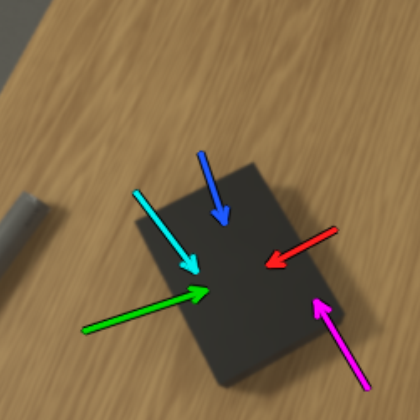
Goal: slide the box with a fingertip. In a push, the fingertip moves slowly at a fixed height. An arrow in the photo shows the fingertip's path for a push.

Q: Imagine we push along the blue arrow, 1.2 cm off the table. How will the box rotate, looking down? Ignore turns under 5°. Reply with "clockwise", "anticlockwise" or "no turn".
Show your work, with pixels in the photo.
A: The push goes from (201, 153) to (224, 222).
In the photo, it goes mostly down.
The center of mass is at (240, 274).
The push's line passes through the center of mass.
Pushing down, through the center of mass, slides it with almost no turn.
Answer: no turn
